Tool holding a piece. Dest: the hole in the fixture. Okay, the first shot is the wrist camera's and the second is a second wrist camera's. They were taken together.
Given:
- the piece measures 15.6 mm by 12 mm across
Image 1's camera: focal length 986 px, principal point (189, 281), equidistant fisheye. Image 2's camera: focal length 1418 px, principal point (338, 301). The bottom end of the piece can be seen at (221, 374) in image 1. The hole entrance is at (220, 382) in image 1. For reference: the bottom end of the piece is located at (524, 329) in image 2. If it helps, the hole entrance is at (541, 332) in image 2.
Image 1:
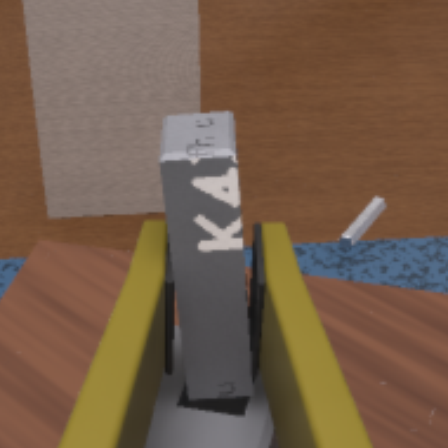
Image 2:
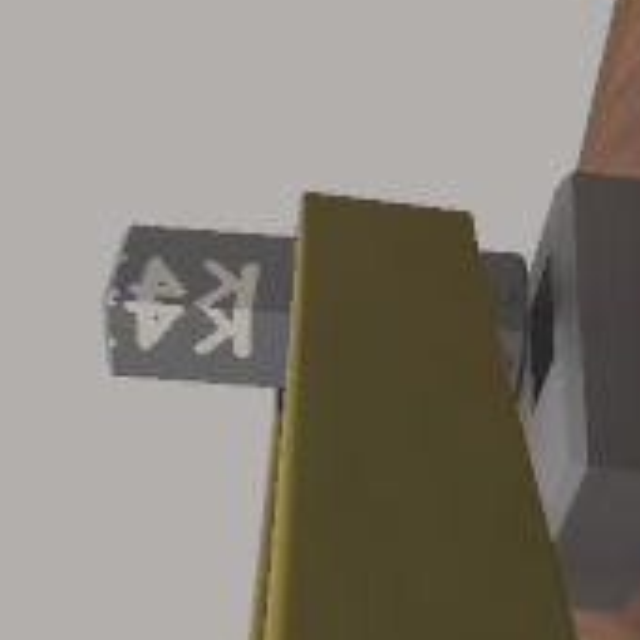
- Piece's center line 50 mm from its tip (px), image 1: (198, 139)
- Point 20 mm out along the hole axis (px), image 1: (219, 300)
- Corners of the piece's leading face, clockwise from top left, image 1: (194, 353), (246, 349), (248, 396), (193, 399)
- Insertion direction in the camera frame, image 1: [0.03, 0.80, 0.60]
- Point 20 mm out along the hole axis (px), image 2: (382, 315)
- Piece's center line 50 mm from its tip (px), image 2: (126, 299)
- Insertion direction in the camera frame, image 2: [0.99, 0.10, 0.04]
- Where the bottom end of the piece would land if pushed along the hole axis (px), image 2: (542, 331)
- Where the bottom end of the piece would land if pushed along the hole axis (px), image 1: (221, 382)
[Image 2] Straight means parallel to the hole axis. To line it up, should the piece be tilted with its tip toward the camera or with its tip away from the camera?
Tilt it 4° with its tip away from the camera.
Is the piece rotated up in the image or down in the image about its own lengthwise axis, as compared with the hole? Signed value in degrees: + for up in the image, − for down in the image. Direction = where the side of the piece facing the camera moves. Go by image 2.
14
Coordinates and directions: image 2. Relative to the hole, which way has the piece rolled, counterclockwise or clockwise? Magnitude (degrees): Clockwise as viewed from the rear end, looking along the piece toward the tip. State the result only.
Counterclockwise, 14°
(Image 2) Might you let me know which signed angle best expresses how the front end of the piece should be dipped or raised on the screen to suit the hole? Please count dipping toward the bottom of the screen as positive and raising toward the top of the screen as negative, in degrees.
+2°
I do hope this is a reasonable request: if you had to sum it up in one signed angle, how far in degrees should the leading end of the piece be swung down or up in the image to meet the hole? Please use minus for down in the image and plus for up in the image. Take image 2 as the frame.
-2°
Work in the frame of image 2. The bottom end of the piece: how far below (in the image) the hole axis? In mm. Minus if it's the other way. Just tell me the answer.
0
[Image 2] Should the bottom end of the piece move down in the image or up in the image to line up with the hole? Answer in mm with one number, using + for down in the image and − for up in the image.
0
